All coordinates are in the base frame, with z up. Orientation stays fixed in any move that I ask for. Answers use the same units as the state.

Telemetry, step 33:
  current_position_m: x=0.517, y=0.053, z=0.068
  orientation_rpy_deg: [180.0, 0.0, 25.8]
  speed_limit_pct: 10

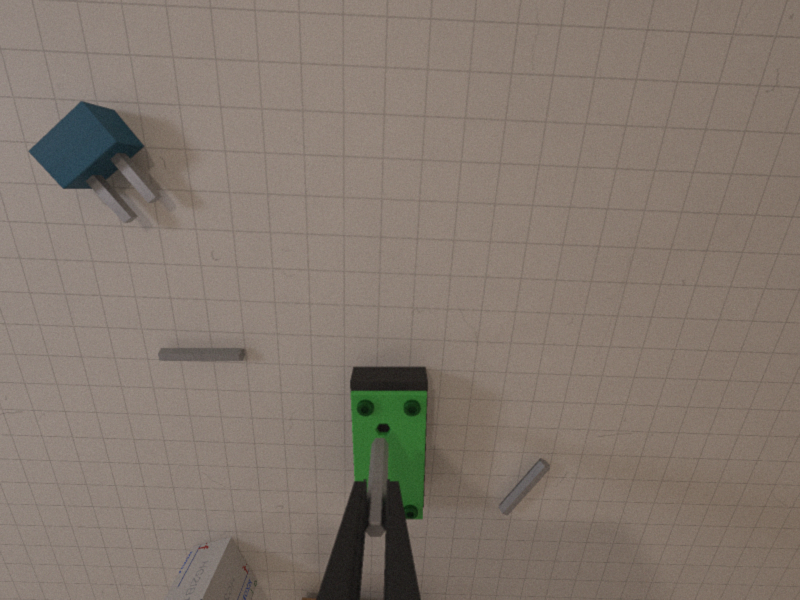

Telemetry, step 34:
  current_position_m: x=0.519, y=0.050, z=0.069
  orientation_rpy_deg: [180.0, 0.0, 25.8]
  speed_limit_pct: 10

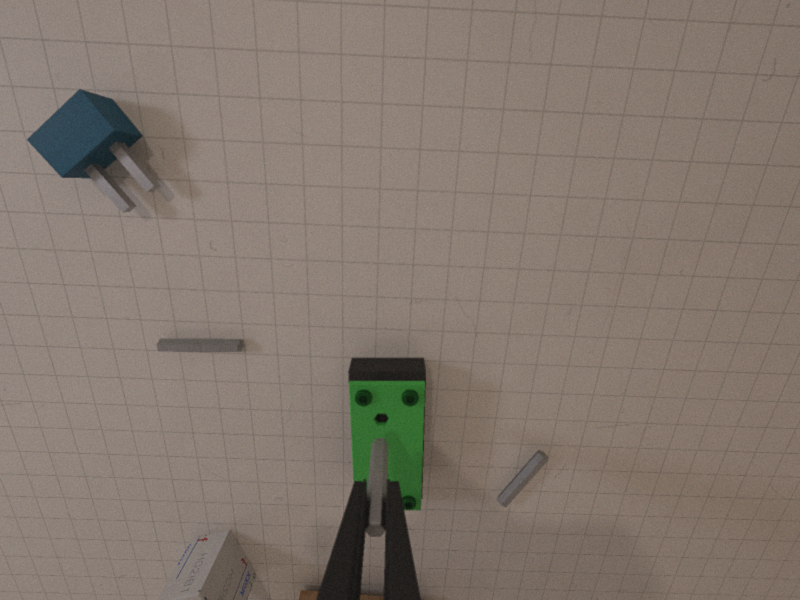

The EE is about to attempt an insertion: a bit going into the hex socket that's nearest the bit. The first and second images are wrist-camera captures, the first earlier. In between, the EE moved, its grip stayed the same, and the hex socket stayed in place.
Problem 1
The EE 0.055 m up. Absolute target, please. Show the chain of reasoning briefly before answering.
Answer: Now at x=0.519, y=0.050, z=0.069
Move by x=0.000, y=0.000, z=0.055
x: 0.519 + 0.000 = 0.519
y: 0.050 + 0.000 = 0.050
z: 0.069 + 0.055 = 0.124
Answer: x=0.519, y=0.050, z=0.124
